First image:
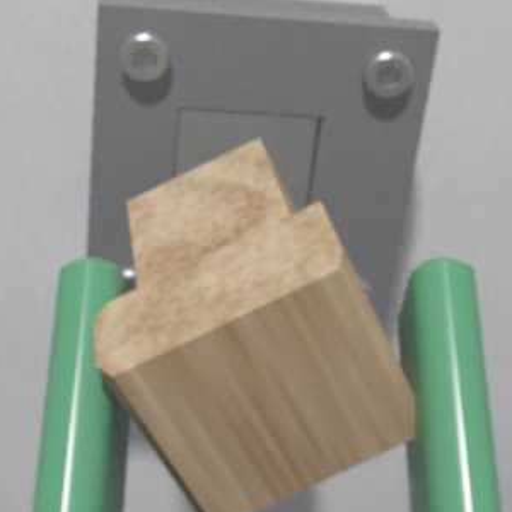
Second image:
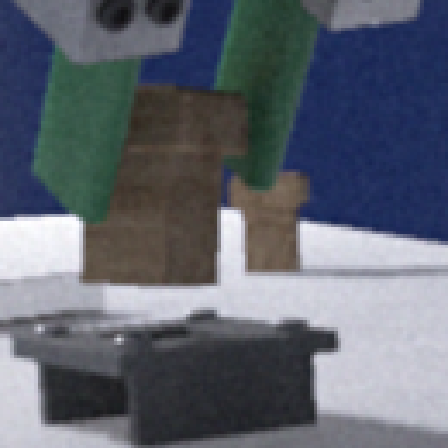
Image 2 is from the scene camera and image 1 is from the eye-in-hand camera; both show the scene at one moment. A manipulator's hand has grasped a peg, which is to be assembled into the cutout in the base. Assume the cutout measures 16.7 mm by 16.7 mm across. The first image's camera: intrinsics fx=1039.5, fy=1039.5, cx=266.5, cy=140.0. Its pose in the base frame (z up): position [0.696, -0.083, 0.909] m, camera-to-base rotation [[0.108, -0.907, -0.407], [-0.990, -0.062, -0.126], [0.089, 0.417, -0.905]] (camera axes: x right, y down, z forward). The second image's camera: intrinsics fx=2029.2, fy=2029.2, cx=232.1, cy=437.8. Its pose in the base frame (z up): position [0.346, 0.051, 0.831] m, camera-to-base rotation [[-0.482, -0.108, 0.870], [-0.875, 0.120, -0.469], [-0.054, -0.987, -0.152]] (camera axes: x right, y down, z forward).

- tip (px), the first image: (223,225)
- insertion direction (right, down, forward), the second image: [0.05, 0.99, 0.15]
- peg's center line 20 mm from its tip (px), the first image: (253,330)
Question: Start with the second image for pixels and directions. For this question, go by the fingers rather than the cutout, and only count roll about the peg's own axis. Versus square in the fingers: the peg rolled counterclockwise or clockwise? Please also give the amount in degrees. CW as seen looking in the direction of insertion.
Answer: 24 degrees counterclockwise
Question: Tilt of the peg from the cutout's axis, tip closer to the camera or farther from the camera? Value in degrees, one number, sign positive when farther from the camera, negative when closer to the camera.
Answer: -2
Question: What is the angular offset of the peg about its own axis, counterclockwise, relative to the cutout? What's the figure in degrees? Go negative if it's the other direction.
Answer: 30
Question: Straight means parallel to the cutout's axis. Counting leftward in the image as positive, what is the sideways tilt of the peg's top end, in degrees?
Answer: -5°
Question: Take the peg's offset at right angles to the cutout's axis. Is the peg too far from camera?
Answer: No
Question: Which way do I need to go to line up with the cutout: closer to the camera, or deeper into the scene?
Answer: Deeper into the scene.
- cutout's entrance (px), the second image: (163,333)
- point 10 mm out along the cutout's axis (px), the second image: (159,272)
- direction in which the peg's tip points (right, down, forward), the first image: [-0.18, -0.43, 0.88]
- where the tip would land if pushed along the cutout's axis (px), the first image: (220,191)
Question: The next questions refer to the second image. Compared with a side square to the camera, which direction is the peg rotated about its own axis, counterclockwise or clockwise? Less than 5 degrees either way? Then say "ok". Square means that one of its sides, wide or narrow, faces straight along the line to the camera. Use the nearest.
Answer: clockwise
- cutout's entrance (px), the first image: (245,178)
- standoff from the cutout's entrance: 8 mm
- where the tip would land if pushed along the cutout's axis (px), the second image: (152,336)
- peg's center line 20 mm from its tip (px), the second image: (153,159)
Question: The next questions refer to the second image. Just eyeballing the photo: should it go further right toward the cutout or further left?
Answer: It should go further right.
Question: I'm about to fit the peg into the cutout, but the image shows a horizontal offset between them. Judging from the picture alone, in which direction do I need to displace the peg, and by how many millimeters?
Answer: Right, 2 mm.
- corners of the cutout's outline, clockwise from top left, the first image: (180,110), (322,119), (305,242), (170,236)
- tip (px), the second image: (149,284)
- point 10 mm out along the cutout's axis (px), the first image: (251,219)
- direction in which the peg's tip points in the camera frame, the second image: [-0.03, 0.99, 0.12]
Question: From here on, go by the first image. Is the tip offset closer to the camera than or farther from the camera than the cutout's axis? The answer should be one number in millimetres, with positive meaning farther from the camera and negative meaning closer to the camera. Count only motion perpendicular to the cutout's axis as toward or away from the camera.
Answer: 1
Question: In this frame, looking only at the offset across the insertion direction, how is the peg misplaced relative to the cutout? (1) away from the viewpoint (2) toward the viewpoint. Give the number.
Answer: 1
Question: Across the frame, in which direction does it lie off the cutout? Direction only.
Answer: left
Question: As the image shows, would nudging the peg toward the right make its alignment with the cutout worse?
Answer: No
